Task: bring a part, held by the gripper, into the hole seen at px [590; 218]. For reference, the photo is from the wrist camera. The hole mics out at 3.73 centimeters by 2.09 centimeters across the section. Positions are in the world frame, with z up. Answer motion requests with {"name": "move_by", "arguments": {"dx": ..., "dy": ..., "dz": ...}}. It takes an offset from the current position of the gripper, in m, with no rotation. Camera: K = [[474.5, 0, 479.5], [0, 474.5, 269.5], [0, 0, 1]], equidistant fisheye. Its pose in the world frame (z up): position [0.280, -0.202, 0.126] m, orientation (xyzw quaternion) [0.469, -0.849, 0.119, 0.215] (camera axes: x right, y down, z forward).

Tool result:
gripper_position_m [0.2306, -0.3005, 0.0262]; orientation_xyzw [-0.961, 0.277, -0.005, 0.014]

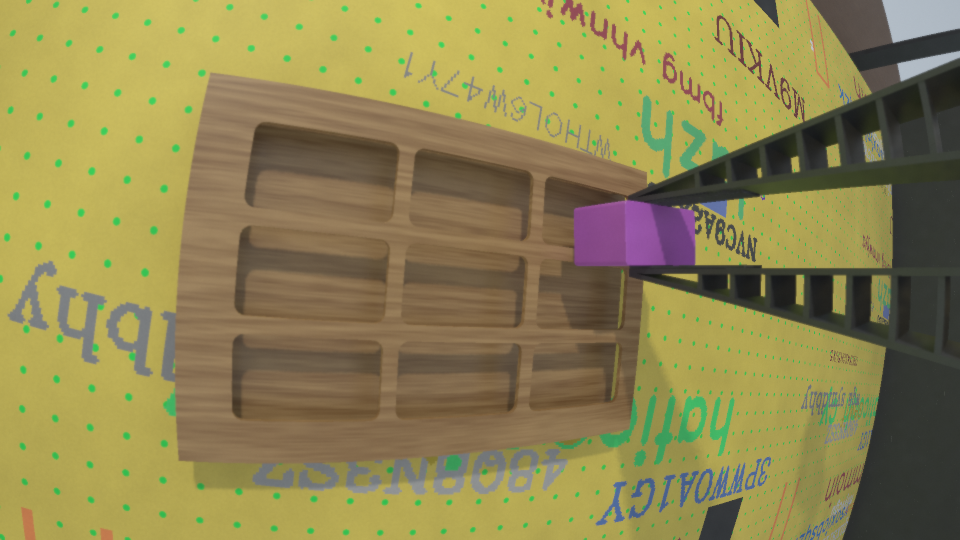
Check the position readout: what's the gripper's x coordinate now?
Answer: 0.2306
